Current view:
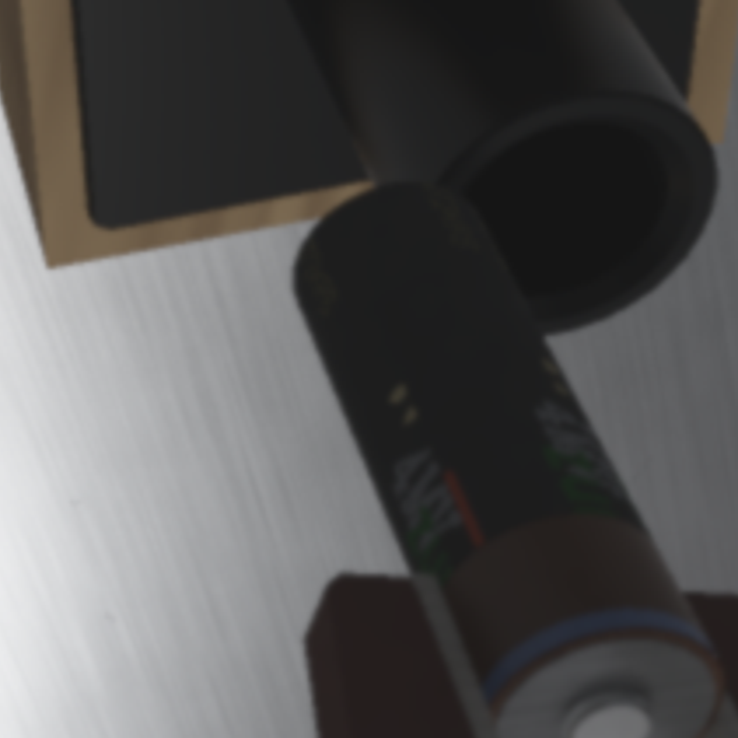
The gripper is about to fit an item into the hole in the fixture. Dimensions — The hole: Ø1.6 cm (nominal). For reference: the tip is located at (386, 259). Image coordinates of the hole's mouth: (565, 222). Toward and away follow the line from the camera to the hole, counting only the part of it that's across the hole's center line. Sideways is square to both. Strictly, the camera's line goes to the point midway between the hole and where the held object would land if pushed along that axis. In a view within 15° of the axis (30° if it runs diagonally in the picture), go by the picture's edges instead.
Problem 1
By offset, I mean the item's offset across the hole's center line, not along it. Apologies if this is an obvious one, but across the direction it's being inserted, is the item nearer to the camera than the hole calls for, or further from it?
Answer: nearer
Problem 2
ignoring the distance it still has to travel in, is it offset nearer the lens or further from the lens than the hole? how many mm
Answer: nearer the lens, 9.0 mm
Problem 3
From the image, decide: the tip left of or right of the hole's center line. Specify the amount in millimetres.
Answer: Left, 12.4 mm
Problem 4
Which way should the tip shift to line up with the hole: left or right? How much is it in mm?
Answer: Right, 12.4 mm
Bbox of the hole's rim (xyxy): [459, 132, 674, 306]
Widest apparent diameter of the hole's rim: 228 px
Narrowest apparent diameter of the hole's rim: 158 px
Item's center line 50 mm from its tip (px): (603, 717)
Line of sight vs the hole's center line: 39.8°
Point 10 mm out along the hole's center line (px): (607, 297)
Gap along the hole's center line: 5.3 mm
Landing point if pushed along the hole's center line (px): (368, 220)
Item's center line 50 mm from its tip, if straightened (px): (599, 724)
